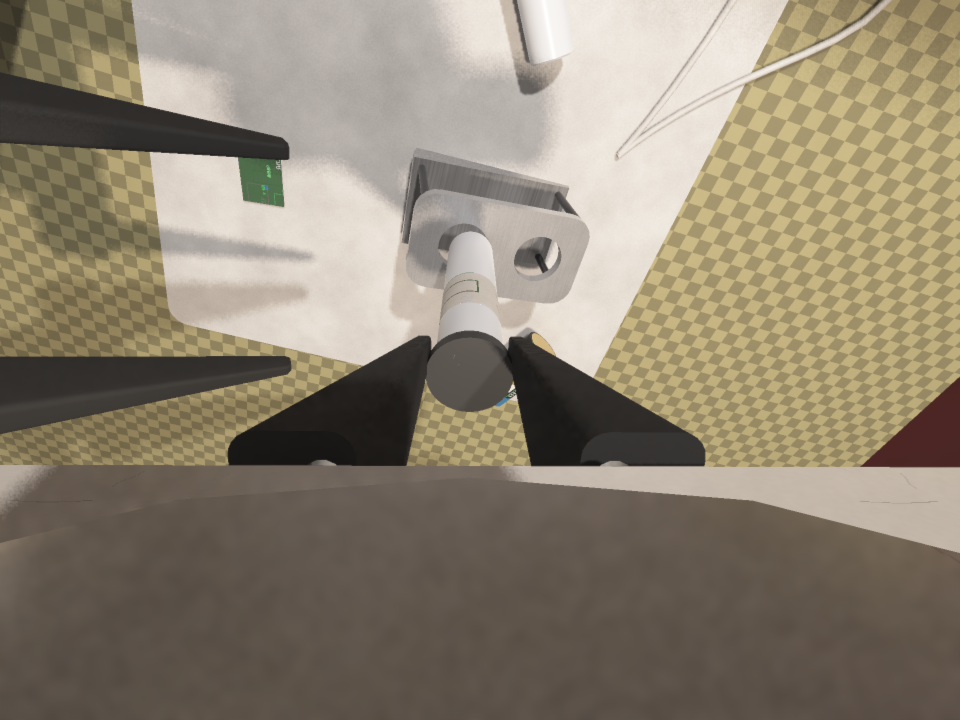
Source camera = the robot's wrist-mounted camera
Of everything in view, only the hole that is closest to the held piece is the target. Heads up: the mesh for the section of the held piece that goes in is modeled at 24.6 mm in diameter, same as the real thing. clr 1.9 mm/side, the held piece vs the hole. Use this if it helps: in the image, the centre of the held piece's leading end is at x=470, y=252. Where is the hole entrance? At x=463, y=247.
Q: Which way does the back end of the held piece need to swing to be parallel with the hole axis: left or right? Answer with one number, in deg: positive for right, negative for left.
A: 5
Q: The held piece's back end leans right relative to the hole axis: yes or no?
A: no
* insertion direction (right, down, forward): [-0.13, -0.61, 0.78]
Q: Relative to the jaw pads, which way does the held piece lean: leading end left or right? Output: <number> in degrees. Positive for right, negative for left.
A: 0
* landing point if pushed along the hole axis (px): x=469, y=250
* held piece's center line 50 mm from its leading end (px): x=470, y=286
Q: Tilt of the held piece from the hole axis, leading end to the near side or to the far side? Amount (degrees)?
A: far side, 9 degrees
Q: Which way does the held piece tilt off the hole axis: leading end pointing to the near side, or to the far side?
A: far side
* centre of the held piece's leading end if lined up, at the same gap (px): x=463, y=250
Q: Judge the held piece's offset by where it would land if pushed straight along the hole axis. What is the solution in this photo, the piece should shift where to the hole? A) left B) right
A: A
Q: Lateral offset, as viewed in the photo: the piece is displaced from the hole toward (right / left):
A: Right
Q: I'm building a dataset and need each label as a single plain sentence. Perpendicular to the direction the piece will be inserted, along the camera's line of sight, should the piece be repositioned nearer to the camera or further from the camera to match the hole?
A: It should be repositioned nearer to the camera.
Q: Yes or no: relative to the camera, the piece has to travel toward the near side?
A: Yes
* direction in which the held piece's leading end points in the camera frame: [-0.01, -0.51, 0.86]
